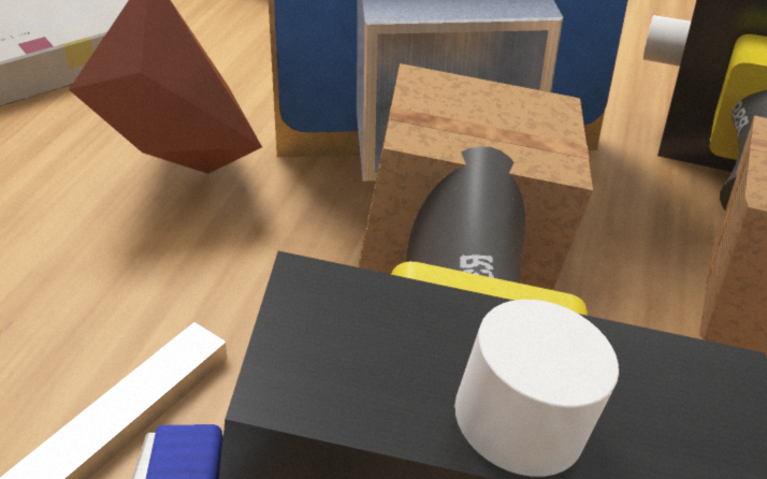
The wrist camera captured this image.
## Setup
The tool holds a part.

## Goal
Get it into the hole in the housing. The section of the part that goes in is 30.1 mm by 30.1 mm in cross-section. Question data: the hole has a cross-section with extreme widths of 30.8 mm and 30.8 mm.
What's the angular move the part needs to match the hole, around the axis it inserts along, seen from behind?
8 degrees counterclockwise
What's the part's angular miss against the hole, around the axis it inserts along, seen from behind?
8 degrees clockwise
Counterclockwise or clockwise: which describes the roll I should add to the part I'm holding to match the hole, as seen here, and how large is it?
Counterclockwise, 8°.
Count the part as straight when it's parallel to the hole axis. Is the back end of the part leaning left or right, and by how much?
Left, 10°
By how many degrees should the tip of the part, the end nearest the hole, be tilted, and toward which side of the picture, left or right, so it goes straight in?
10° to the left
